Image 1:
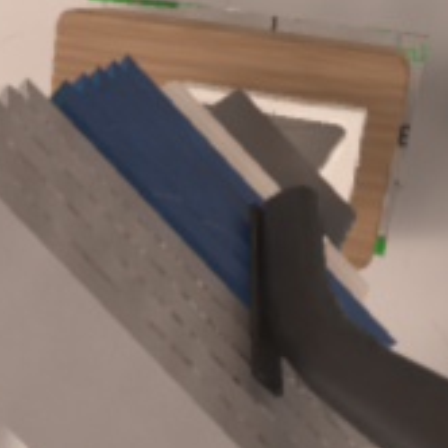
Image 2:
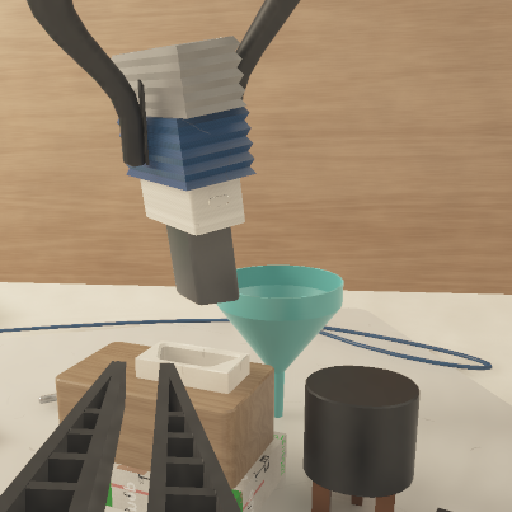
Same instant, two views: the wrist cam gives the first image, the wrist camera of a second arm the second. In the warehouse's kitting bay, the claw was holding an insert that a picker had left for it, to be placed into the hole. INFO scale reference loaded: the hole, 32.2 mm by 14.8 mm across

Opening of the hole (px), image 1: (262, 150)
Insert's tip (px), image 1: (273, 175)
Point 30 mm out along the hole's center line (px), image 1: (238, 174)
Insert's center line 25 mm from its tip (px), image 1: (237, 216)
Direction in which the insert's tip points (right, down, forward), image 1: [0.31, -0.38, 0.87]
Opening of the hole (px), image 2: (192, 355)
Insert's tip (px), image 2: (203, 294)
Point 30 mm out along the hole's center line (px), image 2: (190, 279)
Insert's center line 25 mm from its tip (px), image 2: (194, 228)
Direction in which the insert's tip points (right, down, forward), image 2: [0.16, 0.93, 0.34]
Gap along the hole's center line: 25 mm
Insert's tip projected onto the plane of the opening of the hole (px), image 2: (205, 357)
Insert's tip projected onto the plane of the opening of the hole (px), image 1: (288, 154)

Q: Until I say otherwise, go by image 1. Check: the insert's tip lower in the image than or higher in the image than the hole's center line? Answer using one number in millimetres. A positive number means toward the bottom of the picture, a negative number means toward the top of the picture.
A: 1

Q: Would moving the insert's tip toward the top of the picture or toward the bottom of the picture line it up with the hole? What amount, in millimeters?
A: 1 mm up

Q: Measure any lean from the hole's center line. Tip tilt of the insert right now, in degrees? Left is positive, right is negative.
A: -5°

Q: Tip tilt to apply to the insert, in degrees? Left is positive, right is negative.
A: +5°

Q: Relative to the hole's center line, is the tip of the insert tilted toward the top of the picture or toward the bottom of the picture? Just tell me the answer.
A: Up

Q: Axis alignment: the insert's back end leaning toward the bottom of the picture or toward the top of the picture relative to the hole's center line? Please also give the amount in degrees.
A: 5° down

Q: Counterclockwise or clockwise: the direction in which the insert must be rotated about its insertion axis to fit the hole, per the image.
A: counterclockwise

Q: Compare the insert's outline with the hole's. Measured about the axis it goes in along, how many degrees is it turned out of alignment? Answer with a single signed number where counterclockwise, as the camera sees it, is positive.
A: -38 degrees

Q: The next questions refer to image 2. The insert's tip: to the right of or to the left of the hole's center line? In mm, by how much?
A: 5 mm right

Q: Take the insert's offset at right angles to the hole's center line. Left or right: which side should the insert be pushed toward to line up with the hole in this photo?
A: left
